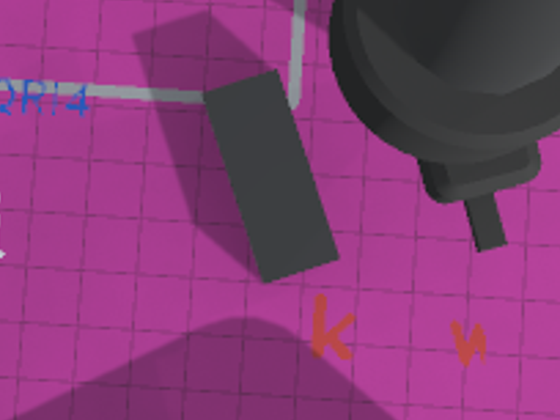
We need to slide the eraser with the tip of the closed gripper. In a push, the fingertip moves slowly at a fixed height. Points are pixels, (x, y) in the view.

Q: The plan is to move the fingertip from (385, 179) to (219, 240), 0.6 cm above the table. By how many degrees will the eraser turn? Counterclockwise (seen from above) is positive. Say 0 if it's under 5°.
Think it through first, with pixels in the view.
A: In the view, it goes mostly left.
The center of mass is at (270, 176).
The push's line passes below the center of mass.
Pushing left, below the center of mass, turns it clockwise.
Answer: -54
